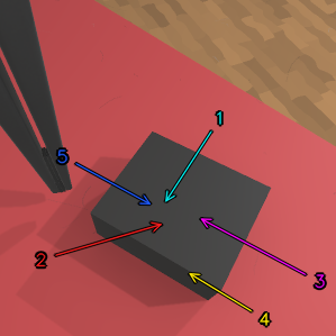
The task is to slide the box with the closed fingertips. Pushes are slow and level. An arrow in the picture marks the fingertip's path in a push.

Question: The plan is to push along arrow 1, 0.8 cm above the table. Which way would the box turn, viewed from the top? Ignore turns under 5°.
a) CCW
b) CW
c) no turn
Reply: a
